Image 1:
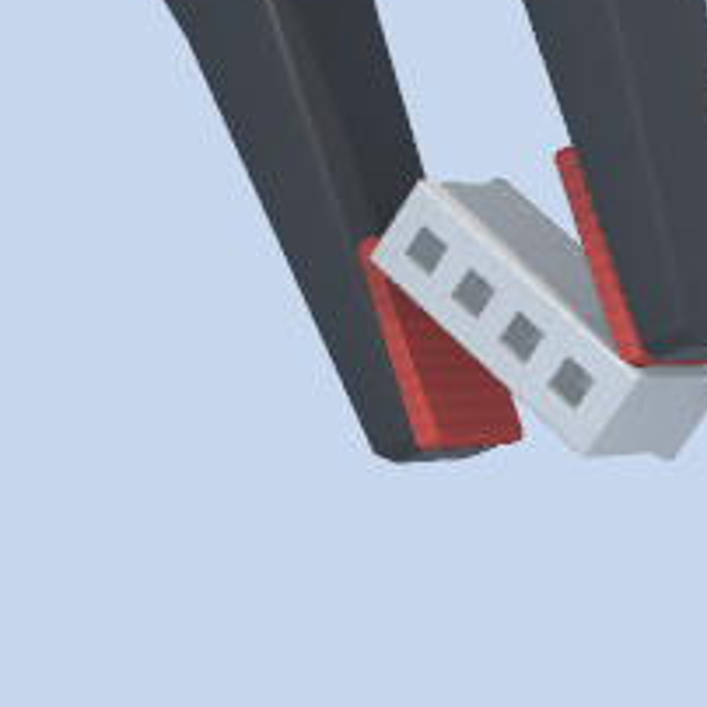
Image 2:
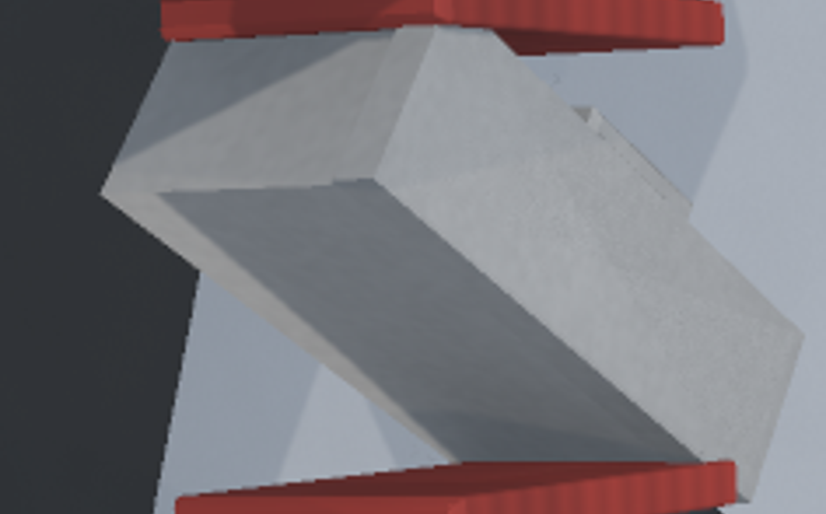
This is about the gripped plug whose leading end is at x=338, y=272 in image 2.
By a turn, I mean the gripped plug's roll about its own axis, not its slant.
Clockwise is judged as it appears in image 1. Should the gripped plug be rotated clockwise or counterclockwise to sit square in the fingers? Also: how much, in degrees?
Clockwise, 32°

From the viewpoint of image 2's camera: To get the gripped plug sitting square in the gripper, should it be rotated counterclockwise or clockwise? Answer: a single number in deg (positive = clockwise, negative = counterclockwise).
-32

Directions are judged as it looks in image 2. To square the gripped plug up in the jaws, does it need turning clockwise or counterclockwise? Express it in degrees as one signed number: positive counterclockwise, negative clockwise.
+32
